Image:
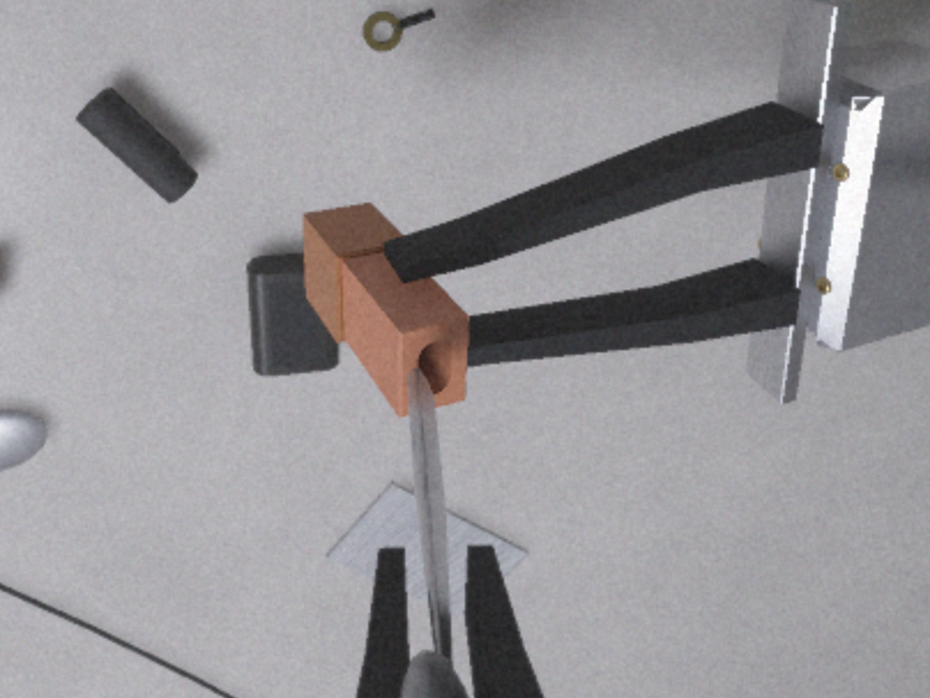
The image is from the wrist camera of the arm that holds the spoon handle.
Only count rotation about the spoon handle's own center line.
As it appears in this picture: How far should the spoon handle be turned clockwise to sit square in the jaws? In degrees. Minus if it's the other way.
29
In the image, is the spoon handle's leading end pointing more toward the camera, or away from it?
Away
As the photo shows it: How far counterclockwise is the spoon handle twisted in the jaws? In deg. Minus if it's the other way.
29
